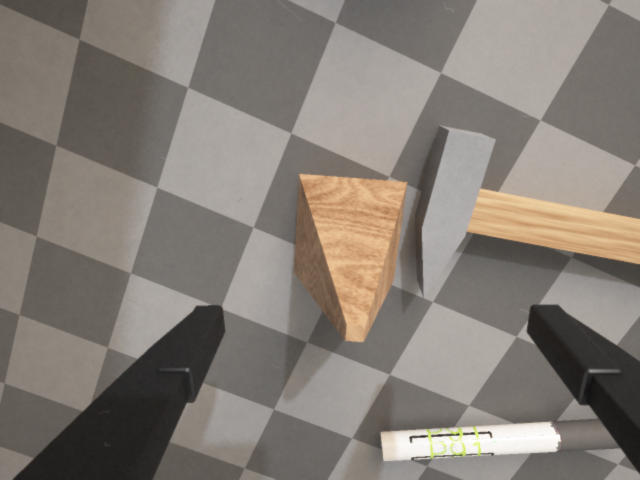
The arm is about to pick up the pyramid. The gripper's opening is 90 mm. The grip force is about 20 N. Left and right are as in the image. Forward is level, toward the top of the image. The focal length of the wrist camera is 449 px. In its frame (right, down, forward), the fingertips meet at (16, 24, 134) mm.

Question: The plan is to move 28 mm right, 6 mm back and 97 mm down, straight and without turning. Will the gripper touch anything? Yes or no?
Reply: Yes

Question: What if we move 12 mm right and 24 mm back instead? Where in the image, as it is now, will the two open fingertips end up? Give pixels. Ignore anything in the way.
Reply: (265, 385) and (553, 386)

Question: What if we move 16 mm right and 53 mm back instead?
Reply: (283, 456) and (551, 460)
